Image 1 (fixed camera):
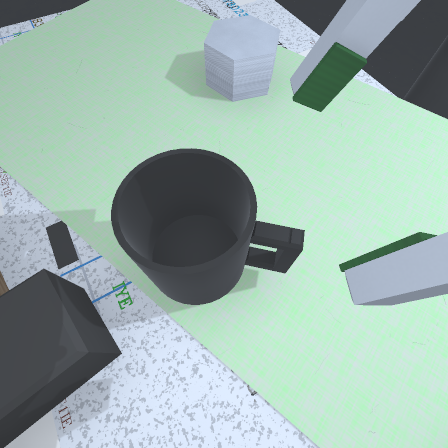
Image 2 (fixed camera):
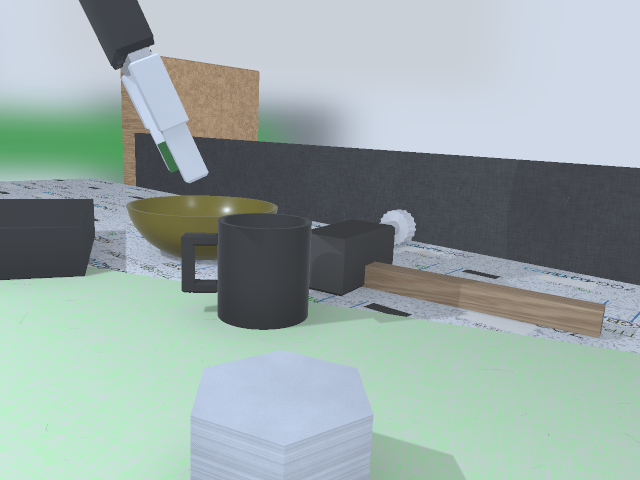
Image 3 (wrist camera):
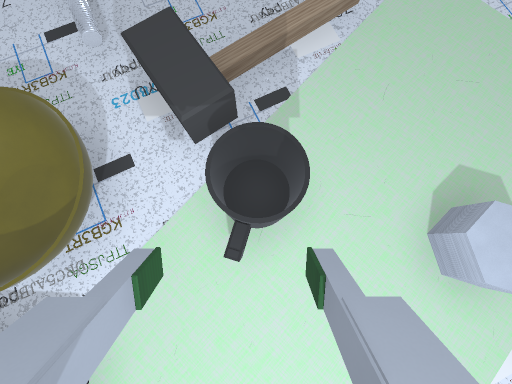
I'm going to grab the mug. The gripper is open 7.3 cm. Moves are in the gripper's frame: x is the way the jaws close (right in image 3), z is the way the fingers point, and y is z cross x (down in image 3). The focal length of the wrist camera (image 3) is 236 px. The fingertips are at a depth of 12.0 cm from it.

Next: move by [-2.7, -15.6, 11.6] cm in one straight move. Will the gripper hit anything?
No

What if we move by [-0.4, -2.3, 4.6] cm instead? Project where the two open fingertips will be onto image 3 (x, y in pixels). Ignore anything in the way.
[179, 194] and [287, 194]

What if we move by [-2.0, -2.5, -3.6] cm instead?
[54, 251] and [273, 251]
